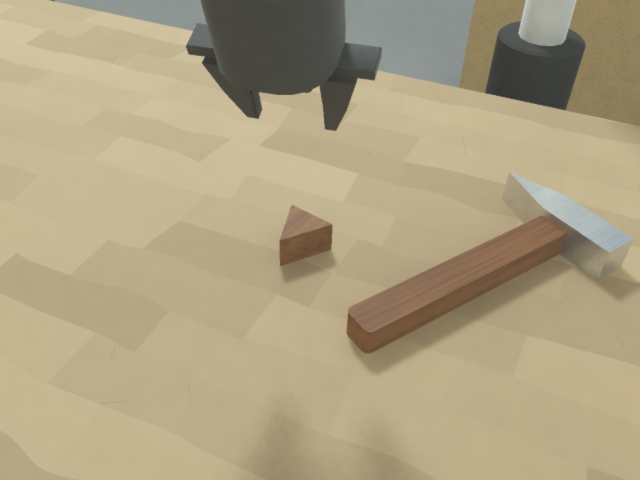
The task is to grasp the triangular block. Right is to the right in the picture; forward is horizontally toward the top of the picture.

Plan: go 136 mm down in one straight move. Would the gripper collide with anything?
Yes.
